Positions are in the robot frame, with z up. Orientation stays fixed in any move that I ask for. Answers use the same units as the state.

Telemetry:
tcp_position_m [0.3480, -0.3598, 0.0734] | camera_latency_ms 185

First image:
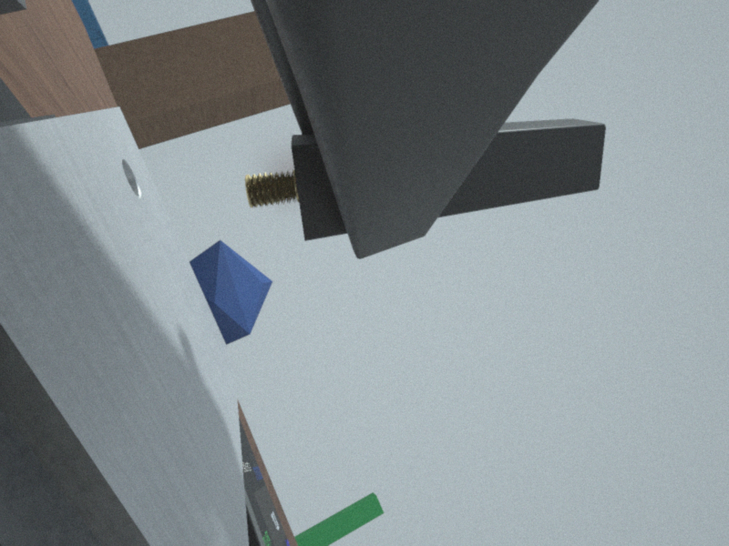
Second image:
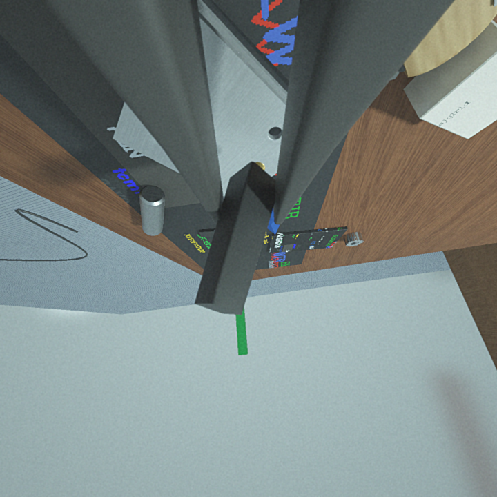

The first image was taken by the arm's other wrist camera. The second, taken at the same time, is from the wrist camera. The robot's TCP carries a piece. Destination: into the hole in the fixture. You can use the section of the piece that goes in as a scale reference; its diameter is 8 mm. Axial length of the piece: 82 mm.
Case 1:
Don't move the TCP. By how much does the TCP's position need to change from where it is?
[0.0000, 0.0000, 0.0000]

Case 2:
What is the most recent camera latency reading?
185 ms
